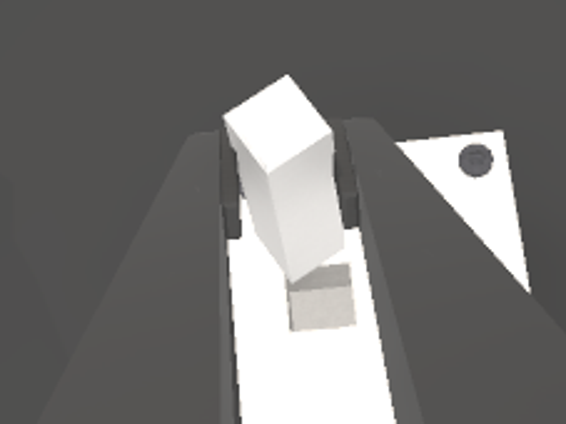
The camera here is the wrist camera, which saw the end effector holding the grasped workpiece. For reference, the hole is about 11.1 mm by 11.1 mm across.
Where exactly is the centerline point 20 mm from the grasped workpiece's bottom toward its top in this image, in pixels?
(290, 192)

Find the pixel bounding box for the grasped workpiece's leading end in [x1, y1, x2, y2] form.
[261, 205, 340, 279]

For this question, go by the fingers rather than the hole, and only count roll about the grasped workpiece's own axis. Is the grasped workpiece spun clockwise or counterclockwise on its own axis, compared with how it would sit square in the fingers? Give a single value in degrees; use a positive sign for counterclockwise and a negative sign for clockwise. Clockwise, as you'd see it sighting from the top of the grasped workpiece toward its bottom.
+29

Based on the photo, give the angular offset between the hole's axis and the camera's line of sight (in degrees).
19

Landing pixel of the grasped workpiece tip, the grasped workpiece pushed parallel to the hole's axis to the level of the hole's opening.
(310, 290)

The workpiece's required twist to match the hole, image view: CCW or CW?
CW

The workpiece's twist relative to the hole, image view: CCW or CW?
CCW

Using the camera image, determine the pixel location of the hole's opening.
(319, 296)

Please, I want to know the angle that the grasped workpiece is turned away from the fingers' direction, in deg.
50

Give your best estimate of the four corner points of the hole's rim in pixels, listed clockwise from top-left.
(284, 268), (349, 261), (356, 324), (289, 331)

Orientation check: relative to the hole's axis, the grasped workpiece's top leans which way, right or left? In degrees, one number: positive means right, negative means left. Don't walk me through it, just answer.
0

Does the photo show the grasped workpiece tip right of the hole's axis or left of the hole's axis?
left

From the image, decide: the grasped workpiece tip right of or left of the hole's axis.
left

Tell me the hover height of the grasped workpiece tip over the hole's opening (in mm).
23

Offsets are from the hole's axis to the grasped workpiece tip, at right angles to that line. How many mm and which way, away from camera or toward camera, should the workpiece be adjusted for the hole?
1 mm toward the camera.

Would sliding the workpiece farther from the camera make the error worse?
Yes

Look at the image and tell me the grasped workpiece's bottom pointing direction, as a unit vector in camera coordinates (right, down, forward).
[0.13, 0.42, 0.90]

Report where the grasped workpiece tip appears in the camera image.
(300, 242)
